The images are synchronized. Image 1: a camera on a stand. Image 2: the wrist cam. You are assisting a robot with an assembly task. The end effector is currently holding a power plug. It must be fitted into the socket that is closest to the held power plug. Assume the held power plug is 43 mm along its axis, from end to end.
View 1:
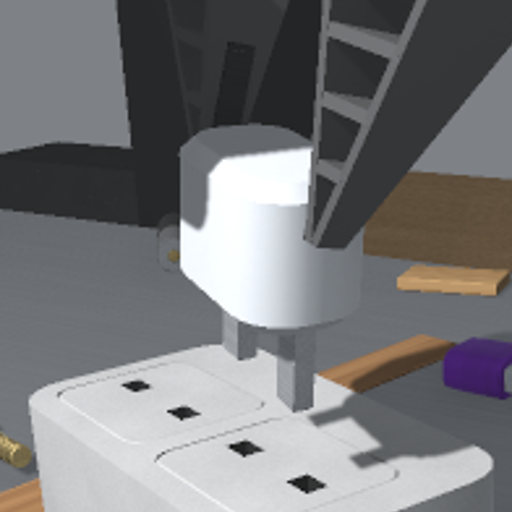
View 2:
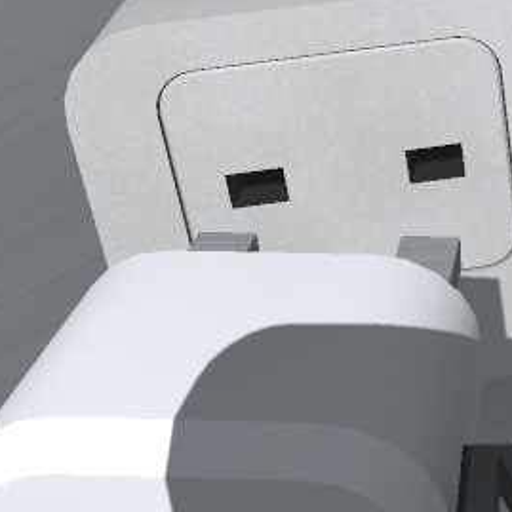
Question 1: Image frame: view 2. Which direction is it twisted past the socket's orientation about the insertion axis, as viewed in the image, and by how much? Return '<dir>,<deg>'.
clockwise,5
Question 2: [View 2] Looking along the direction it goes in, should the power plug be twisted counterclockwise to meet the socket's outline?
Yes.
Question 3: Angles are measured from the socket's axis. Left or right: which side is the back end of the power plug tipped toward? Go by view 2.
Left
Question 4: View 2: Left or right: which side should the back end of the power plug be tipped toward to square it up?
Right
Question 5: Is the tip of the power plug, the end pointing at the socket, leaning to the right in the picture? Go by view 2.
Yes
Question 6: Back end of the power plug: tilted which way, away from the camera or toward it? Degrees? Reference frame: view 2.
Away from the camera, 3°
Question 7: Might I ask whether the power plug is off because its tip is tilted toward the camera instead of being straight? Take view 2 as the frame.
Yes
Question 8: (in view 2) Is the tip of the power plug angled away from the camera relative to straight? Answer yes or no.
no
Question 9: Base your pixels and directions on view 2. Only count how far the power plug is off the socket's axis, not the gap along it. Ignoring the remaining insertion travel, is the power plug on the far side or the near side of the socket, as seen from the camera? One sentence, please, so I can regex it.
It is on the near side.
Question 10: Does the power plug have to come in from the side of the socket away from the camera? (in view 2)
No
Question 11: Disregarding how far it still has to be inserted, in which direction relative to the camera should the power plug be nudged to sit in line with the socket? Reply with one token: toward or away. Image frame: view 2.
away
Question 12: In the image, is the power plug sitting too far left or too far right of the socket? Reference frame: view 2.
Left
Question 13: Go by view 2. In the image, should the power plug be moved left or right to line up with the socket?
Right
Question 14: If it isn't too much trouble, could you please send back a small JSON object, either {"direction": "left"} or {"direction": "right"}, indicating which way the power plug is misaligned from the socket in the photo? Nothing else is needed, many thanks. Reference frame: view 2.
{"direction": "left"}
